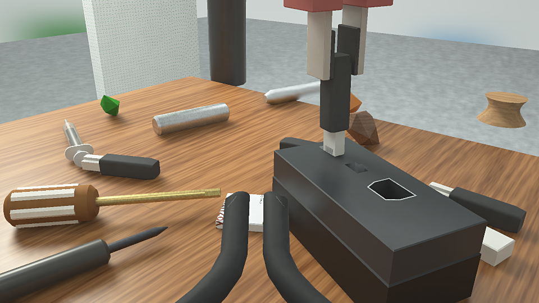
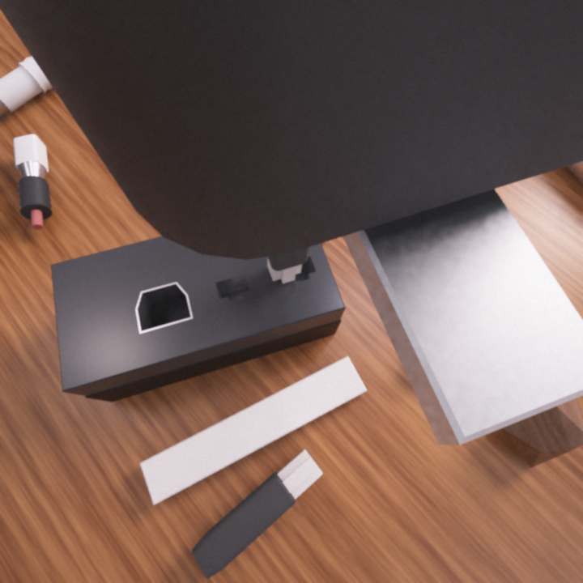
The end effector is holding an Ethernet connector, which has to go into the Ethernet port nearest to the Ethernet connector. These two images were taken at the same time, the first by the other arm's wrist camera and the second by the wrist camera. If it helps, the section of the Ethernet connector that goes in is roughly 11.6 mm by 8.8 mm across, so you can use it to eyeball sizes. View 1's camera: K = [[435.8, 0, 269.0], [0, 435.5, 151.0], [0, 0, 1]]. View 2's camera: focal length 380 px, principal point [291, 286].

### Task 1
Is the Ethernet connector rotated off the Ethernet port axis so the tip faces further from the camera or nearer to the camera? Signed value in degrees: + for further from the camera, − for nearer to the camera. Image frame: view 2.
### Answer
-2

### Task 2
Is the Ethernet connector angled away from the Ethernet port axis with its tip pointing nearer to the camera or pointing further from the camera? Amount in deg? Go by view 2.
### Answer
nearer, 2°
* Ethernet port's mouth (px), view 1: [328, 149]
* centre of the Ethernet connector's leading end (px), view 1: [333, 152]
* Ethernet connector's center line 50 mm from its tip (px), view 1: [335, 67]
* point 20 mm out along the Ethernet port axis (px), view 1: [331, 117]
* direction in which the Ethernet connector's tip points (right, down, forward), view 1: [0.03, 0.93, 0.38]
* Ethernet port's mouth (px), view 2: [299, 267]
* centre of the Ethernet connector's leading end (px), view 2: [284, 270]
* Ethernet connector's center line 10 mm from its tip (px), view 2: [284, 258]
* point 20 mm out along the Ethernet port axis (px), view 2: [300, 245]
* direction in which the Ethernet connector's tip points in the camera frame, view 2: [-0.04, 0.39, 0.92]
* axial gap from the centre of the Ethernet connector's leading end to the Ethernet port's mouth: 0.5 mm
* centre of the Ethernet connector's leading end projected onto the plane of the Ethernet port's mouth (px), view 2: [284, 270]
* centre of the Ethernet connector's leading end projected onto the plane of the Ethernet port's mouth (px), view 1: [333, 153]

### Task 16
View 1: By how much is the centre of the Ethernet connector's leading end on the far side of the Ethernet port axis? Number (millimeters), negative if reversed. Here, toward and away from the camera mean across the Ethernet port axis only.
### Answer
-5.3

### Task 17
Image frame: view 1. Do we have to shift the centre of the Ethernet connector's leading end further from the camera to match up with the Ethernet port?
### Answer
yes
